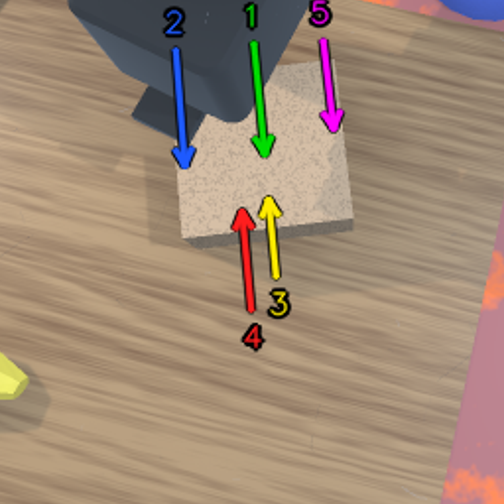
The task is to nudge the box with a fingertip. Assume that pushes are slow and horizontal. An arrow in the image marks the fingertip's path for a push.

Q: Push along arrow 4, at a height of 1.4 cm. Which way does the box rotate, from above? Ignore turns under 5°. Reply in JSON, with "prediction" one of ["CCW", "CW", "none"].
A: {"prediction": "CW"}
